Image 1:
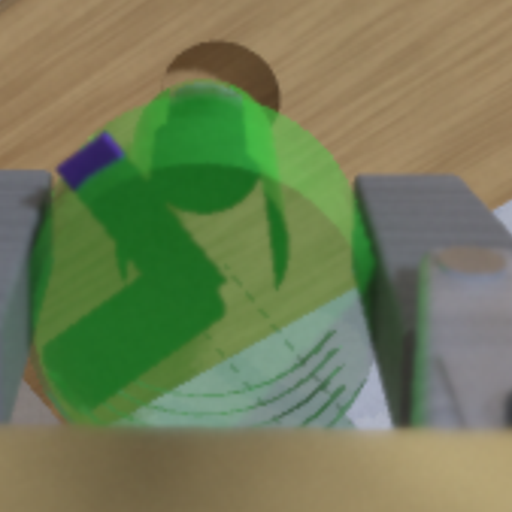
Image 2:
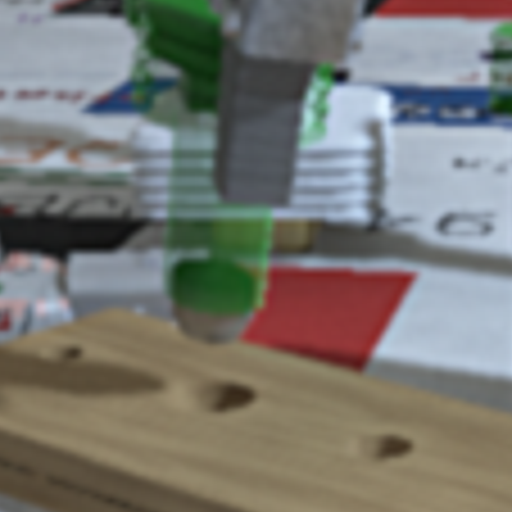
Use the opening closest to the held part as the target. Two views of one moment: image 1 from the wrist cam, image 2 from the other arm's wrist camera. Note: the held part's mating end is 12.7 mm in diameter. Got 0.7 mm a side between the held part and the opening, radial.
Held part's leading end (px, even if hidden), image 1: (203, 129)
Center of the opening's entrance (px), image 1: (220, 96)
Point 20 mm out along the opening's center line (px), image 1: (198, 181)
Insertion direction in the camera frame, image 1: [0.13, -0.31, 0.94]
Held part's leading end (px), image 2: (208, 331)
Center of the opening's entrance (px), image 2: (210, 396)
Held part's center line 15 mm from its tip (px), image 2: (218, 231)
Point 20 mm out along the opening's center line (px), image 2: (201, 262)
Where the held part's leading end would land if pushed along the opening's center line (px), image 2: (213, 395)
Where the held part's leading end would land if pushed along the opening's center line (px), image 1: (213, 92)
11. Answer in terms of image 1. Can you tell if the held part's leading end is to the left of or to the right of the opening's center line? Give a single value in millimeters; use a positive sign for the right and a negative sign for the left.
-0.9
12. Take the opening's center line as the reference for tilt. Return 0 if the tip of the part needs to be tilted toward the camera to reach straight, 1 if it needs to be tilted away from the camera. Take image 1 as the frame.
0
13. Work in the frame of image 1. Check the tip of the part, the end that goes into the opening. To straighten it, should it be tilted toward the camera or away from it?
Toward the camera
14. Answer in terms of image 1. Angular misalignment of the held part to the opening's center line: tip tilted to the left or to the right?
Left
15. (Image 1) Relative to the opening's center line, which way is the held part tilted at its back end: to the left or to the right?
Right
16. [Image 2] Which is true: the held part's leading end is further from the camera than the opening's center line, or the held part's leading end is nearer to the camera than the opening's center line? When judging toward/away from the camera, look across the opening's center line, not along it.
Further
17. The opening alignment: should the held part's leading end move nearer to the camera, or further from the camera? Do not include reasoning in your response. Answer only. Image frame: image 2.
Nearer
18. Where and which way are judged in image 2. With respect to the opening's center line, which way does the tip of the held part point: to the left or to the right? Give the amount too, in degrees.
Left, 9 deg
